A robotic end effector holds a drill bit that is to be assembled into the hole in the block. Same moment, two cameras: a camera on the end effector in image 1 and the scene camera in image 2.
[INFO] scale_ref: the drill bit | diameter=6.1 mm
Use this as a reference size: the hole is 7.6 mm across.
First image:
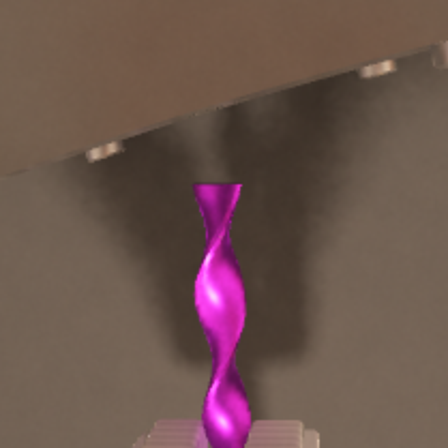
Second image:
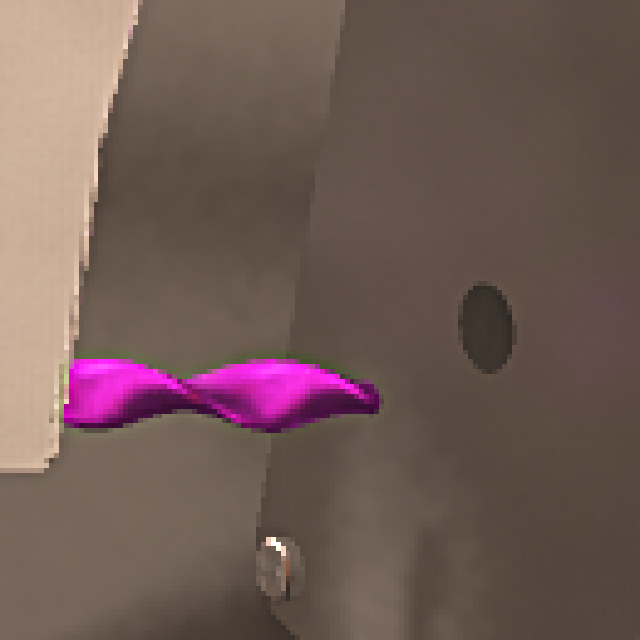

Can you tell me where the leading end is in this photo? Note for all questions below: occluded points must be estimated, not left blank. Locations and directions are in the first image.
[216, 183]

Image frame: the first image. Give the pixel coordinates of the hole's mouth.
[217, 107]

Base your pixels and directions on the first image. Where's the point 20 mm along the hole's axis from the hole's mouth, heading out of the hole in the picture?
[271, 285]

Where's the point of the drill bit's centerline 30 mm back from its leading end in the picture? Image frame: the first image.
[227, 429]

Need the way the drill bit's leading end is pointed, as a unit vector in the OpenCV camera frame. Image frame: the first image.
[0.00, -0.97, -0.23]

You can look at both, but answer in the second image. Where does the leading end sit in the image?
[368, 397]

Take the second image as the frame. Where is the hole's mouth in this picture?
[486, 328]

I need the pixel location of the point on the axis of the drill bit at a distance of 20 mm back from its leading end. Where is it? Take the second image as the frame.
[140, 395]

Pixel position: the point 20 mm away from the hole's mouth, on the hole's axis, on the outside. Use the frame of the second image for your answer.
[283, 359]

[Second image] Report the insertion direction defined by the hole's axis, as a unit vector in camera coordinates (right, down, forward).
[0.91, -0.18, 0.37]

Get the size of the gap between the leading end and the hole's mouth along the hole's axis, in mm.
8.3 mm

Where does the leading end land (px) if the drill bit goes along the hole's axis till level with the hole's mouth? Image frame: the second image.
[449, 384]

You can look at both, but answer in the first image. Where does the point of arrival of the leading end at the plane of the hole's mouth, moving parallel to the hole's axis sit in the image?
[195, 114]

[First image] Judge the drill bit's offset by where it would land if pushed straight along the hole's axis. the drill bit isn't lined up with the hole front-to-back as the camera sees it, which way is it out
back, away from the camera

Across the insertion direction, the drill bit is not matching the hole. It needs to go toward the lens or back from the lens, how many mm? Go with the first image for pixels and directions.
Toward the lens, 7.1 mm.

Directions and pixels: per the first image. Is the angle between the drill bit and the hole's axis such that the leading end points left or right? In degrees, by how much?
right, 15°

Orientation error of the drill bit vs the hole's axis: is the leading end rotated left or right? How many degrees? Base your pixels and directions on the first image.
right, 15°
